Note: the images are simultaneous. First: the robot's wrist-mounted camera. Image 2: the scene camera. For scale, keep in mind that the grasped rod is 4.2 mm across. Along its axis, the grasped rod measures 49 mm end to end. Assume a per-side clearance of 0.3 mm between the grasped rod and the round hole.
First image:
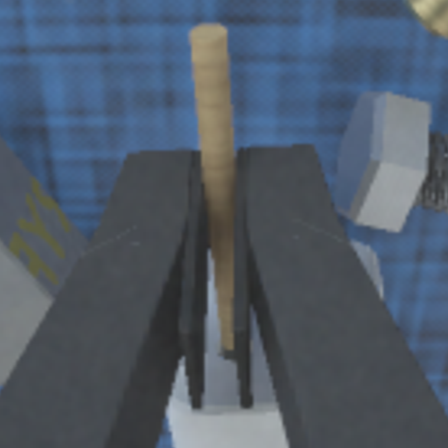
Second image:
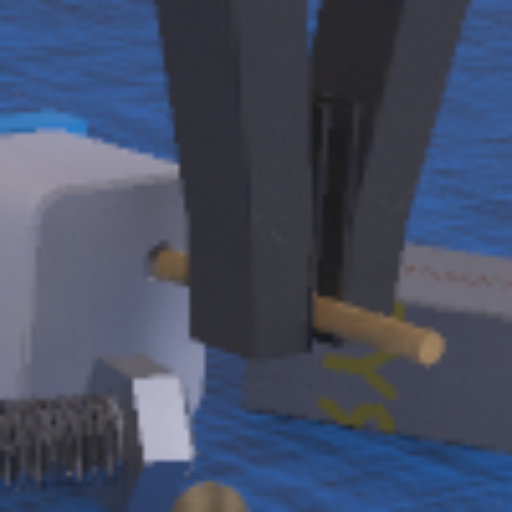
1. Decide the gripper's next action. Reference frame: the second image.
It's lined up and straight, so slide it straight in.
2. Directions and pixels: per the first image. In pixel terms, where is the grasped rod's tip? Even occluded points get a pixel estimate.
[235, 340]
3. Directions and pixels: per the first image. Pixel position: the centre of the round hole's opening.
[234, 346]
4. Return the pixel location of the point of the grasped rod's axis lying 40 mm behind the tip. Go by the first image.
[213, 101]
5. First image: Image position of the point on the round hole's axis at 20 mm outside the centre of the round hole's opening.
[224, 241]
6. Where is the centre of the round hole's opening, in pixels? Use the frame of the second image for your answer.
[160, 262]
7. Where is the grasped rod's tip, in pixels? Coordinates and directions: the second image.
[166, 264]
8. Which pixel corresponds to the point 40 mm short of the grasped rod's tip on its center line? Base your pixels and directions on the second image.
[379, 332]
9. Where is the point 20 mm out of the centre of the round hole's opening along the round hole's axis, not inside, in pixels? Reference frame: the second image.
[263, 295]
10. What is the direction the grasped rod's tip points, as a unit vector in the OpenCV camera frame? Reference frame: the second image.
[-0.68, -0.17, 0.71]
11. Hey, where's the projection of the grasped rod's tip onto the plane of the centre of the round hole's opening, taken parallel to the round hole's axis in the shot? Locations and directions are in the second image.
[159, 261]
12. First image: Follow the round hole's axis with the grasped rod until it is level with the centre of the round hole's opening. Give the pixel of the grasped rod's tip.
[235, 346]
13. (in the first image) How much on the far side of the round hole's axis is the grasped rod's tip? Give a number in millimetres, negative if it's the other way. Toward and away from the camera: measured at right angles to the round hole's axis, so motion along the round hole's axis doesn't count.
0
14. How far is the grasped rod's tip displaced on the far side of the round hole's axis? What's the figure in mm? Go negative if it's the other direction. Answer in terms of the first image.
0
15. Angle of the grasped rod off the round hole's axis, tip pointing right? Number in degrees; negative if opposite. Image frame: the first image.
0
